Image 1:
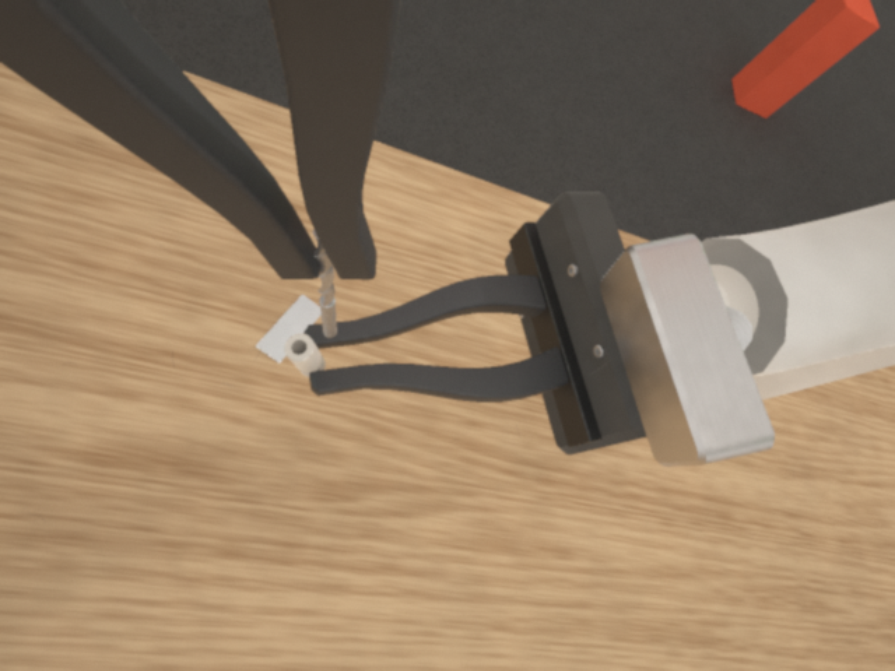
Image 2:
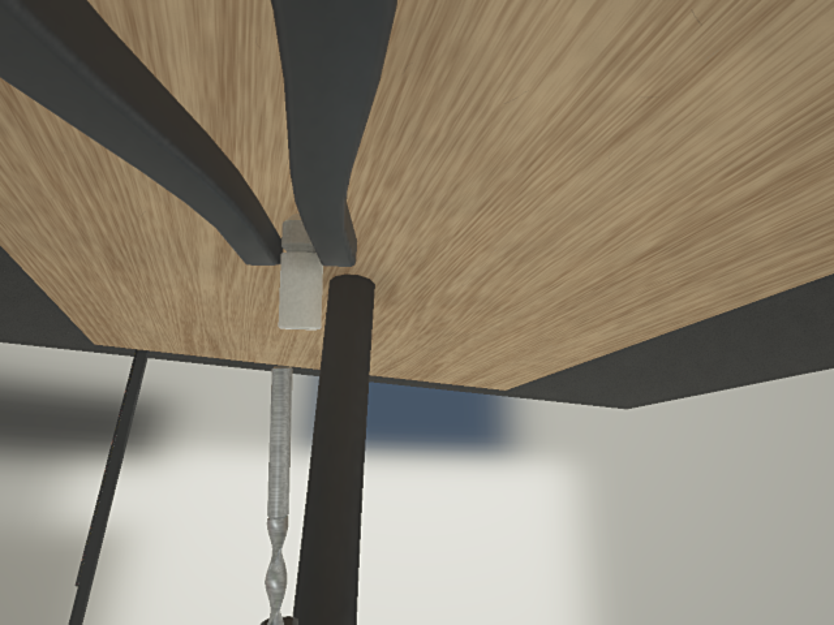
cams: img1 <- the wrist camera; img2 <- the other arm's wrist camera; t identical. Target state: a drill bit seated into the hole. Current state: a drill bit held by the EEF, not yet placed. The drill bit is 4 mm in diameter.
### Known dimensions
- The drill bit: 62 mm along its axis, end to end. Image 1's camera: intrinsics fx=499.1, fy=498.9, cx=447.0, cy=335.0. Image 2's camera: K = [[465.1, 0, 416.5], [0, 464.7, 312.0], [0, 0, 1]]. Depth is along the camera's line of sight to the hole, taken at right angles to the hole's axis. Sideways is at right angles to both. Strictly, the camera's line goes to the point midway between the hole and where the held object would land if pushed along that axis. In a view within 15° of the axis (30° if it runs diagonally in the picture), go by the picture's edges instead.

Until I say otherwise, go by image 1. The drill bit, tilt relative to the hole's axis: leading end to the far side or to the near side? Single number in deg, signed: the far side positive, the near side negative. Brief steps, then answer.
Leading end at [330, 331]
50 mm back along its center line: [323, 263]
If it were straight, that would be at [294, 258]
The difference has a component of 17.4 px to the near side
At about 4.36 px/mm, that's 17.4 / 4.36 = 4.0 mm
Its tail end leans asin(4.0 / 50) = 5° that way, so its leading end points to the far side
Answer: 5

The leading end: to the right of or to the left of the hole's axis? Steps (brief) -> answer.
Leading end at [330, 331], hole at [299, 347]
Gap along the axis ≈ 8.0 mm
Pushed straight in, it lands at [333, 339]
Its miss has a component of 33.7 px right
Scale that way ≈ 3.22 px/mm
Offset = 33.7 / 3.22 = 10.5 mm
Answer: Right

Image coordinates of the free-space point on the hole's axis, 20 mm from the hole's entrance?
[284, 327]

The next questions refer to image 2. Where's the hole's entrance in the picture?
[299, 329]

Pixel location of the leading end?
[282, 367]

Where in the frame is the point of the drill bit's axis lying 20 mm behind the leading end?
[279, 472]

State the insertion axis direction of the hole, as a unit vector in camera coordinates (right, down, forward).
[0.02, -1.00, 0.07]

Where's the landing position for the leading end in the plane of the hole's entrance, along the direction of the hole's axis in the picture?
[283, 327]

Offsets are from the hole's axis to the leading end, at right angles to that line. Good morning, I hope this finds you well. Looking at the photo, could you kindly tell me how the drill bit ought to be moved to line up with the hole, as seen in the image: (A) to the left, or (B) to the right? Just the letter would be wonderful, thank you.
B

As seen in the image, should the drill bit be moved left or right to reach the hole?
Right

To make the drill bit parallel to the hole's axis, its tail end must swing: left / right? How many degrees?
1° left
